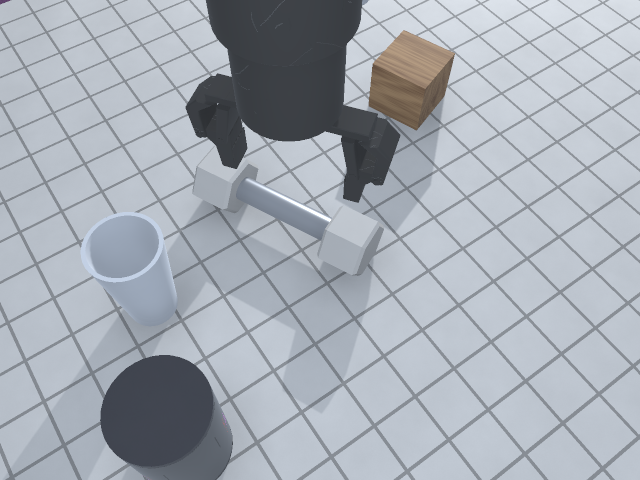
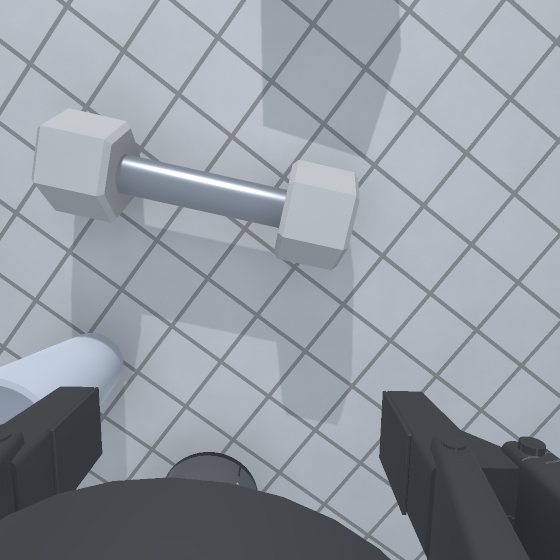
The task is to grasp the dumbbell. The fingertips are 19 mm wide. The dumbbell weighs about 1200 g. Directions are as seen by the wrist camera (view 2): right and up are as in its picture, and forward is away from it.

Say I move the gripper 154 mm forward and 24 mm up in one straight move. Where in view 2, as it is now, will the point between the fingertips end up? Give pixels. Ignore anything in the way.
[264, 301]

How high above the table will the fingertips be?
29 mm

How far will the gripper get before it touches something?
All the way
